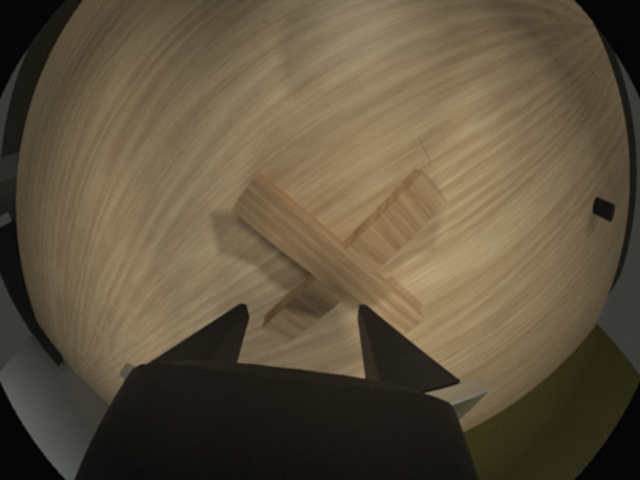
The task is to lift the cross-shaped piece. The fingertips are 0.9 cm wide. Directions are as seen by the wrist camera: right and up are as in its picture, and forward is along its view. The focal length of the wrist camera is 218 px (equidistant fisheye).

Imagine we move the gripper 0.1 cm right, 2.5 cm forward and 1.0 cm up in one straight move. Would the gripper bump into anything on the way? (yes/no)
yes

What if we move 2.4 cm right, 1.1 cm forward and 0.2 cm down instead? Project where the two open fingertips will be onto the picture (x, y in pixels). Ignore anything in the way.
[302, 309] and [400, 305]
